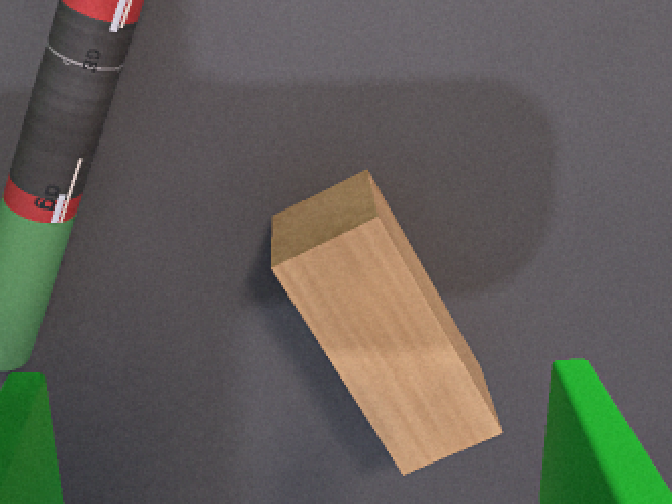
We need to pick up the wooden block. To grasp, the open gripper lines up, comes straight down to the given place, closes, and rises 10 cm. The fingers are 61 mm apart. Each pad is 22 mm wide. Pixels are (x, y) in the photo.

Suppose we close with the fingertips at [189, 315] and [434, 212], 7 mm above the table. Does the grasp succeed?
Yes.
